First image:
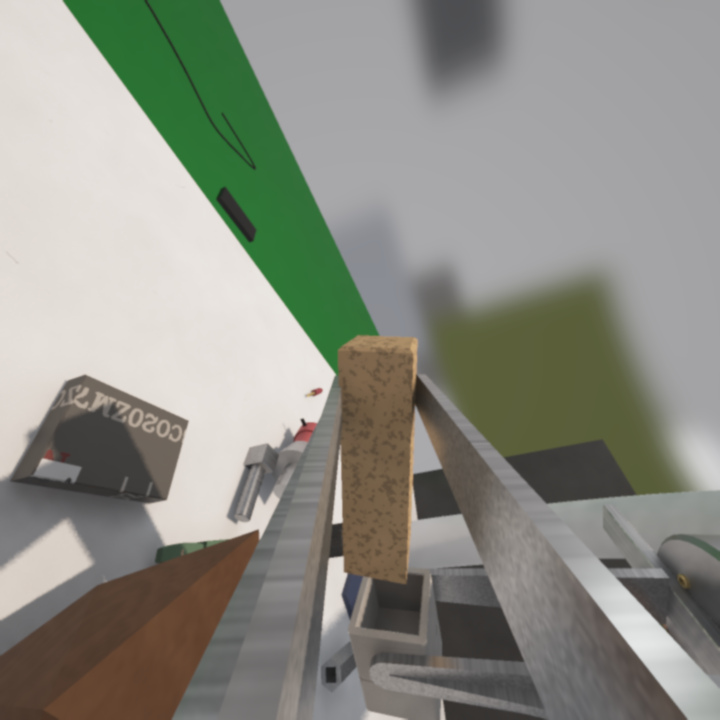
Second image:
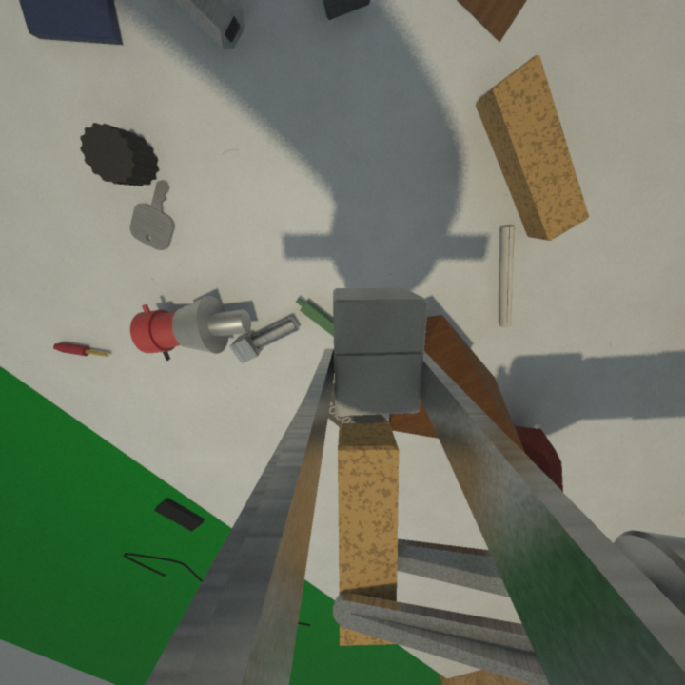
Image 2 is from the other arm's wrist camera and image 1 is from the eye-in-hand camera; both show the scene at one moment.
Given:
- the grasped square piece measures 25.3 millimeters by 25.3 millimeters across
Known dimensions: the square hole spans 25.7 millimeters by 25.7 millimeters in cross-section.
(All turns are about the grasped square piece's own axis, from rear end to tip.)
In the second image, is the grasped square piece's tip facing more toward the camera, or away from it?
toward
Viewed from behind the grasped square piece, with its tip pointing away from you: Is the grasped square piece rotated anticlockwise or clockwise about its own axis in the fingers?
clockwise
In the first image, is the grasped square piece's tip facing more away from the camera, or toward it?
away
